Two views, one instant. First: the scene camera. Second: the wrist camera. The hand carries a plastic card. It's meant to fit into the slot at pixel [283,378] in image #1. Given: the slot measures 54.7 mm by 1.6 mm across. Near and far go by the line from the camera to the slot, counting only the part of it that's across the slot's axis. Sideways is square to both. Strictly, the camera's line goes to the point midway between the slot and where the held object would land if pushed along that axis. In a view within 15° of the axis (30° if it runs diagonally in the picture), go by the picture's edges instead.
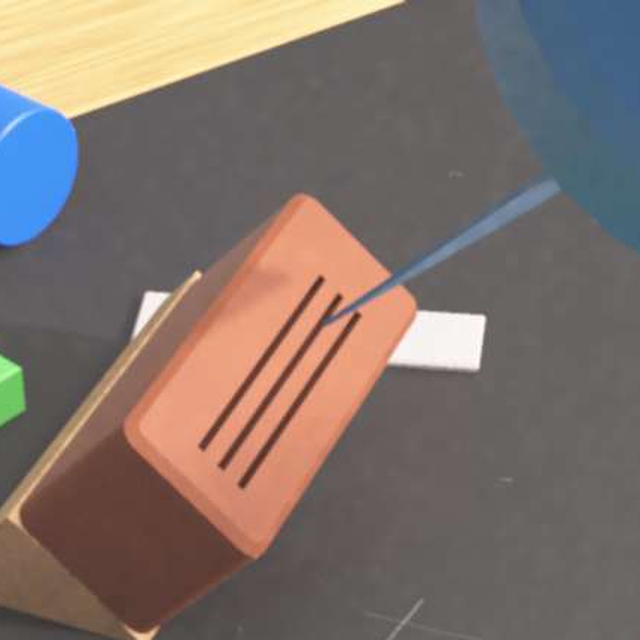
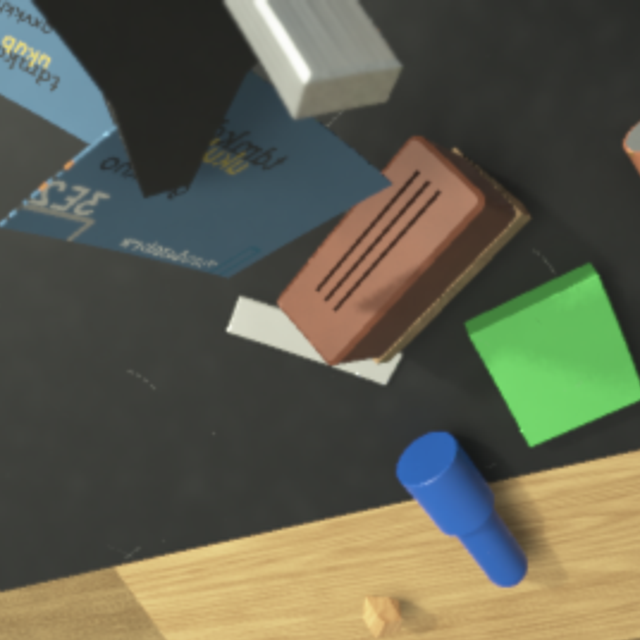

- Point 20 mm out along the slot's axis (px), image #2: (345, 238)
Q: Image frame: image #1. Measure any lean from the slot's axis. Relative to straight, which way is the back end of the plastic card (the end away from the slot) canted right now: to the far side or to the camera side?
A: Camera side
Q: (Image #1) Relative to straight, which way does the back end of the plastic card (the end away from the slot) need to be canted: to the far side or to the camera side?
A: Far side
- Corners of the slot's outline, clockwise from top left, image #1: (336, 293), (342, 299), (225, 469), (218, 462)
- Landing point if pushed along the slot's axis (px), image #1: (278, 382)
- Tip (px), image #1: (434, 261)
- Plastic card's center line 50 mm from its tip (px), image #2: (208, 185)
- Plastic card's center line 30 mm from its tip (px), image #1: (541, 188)
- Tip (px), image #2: (306, 230)
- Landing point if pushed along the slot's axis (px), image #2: (379, 239)
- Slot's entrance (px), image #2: (375, 242)
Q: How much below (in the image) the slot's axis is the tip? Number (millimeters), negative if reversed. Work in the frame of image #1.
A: 0
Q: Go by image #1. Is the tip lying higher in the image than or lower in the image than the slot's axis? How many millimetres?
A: 0 mm
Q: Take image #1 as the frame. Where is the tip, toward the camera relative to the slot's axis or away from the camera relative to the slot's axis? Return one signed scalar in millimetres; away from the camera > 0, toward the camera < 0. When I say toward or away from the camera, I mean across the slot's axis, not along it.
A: -2
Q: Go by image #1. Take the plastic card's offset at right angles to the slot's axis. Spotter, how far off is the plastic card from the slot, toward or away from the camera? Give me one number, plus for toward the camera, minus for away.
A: +2 mm
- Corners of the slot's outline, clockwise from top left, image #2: (426, 181), (429, 184), (328, 300), (325, 297)
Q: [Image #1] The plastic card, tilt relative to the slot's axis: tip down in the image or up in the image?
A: Up
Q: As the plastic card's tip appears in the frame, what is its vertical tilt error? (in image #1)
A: Tip tilted up
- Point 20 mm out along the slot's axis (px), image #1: (352, 324)
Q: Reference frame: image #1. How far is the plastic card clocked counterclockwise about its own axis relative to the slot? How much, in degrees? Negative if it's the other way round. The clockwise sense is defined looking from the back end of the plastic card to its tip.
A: -17
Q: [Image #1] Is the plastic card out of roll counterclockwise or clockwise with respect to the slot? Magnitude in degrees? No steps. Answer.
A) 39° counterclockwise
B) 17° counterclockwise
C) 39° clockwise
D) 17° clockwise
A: D
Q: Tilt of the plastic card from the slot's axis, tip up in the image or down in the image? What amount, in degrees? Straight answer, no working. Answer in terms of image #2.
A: Down, 9°
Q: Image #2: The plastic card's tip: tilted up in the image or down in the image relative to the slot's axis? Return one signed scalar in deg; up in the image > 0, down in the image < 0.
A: -9
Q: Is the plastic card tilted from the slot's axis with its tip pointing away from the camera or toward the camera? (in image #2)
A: Away
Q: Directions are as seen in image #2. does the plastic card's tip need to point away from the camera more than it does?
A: no
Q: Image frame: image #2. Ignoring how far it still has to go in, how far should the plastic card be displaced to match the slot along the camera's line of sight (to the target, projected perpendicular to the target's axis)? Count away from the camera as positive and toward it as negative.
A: +1 mm
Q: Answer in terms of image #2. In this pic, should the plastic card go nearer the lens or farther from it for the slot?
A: Farther
